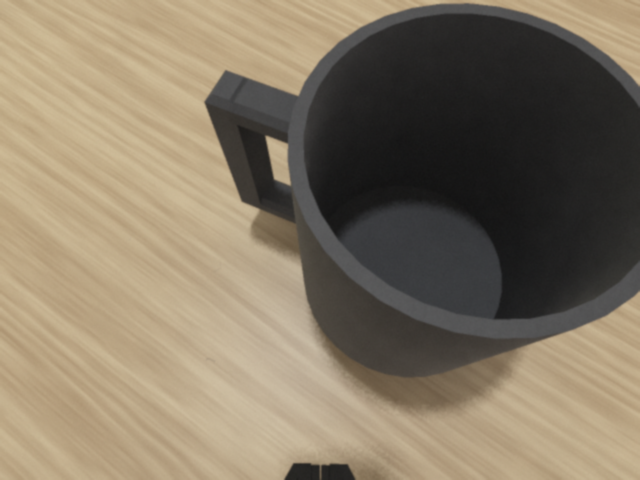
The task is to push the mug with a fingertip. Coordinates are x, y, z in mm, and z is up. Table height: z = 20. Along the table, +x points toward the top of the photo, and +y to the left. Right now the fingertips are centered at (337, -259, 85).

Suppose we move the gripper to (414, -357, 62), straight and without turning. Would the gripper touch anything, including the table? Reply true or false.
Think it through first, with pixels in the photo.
Path of the gripper's tip: (320, 472) to (611, 206)
Height above the table: 65 mm to 42 mm
After 40 mm, a finger hits the mug at (464, 356).
Answer: true

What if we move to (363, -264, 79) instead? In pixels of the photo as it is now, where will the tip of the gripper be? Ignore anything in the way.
(339, 356)
